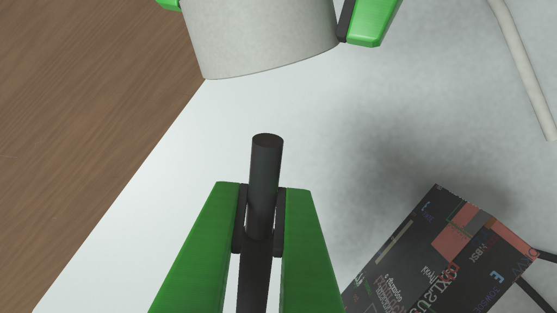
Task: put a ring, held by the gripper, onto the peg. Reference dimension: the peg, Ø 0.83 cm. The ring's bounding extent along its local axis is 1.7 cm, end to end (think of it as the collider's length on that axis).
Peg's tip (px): (267, 140)
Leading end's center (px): (271, 58)
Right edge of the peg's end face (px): (283, 141)
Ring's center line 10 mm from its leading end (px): (260, 14)
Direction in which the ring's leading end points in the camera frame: [0.25, 0.90, 0.35]
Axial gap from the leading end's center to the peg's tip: 22.0 mm
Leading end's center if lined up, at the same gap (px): (276, 57)
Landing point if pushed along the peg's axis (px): (263, 141)
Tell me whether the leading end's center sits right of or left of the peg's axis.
Left
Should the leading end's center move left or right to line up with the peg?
Right
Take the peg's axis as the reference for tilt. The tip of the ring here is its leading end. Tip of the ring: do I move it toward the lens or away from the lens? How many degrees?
Away from the lens, 8°
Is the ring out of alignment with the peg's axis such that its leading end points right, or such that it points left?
Right
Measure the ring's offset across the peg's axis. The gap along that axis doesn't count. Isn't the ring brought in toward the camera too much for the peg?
Yes
